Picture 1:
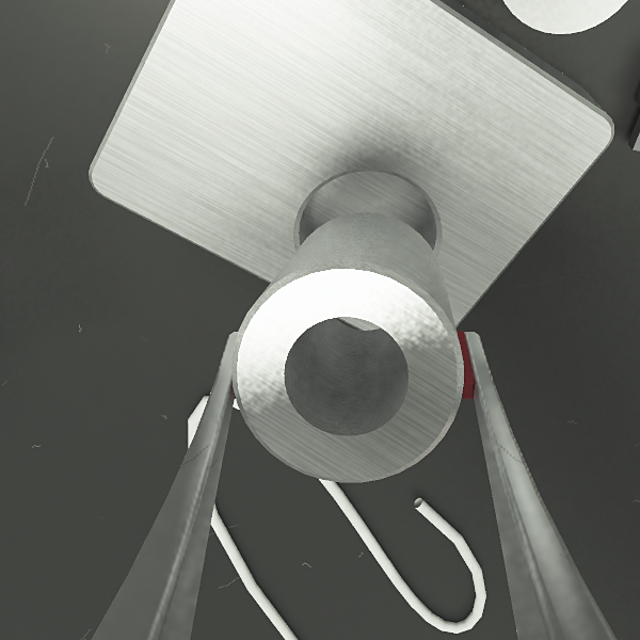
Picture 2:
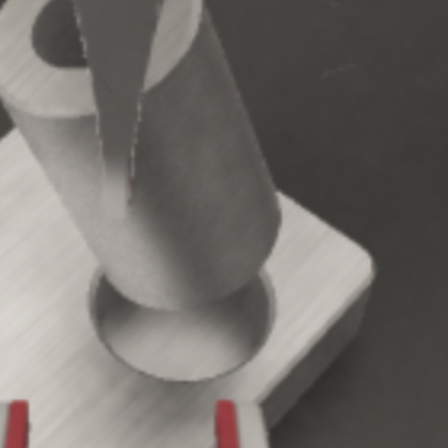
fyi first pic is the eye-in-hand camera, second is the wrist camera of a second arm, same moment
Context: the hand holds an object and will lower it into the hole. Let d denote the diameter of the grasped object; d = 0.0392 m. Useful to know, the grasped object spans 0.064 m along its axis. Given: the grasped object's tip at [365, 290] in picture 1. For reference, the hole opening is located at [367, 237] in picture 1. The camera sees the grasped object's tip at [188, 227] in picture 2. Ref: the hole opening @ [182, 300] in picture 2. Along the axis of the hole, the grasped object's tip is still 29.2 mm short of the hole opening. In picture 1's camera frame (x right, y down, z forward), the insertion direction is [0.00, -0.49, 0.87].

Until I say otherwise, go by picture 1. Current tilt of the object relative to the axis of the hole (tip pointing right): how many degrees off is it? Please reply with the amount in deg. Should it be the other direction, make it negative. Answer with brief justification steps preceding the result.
Tip at [365, 290]
50 mm back along its center line: [351, 351]
If it were straight, that would be at [368, 427]
The difference has a component of 14.5 px left
At about 5.32 px/mm, that's 14.5 / 5.32 = 2.7 mm
Its tail end leans asin(2.7 / 50) = 3° that way, so its tip points right
So: 3
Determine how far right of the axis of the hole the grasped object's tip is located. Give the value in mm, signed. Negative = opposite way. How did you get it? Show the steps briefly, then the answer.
Tip at [365, 290], hole at [367, 237]
Gap along the axis ≈ 29.2 mm
Pushed straight in, it lands at [364, 236]
Its miss has a component of 3.8 px left
Scale that way ≈ 3.52 px/mm
Offset = 3.8 / 3.52 = 1.1 mm
So: -1.1
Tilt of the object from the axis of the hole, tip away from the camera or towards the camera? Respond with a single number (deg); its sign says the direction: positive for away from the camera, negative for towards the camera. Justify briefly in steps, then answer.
Tip at [365, 290]
50 mm back along its center line: [351, 351]
If it were straight, that would be at [368, 427]
The difference has a component of 66.5 px towards the camera
At about 4.18 px/mm, that's 66.5 / 4.18 = 15.9 mm
Its tail end leans asin(15.9 / 50) = 19° that way, so its tip points away from the camera
So: 19
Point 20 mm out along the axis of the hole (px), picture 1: [369, 273]
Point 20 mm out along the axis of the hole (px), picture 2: [188, 249]
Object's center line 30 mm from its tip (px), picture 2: [145, 140]
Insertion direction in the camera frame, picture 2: [-0.02, 0.56, 0.83]
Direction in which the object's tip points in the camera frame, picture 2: [0.30, 0.52, 0.80]
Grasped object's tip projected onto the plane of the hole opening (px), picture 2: [180, 304]
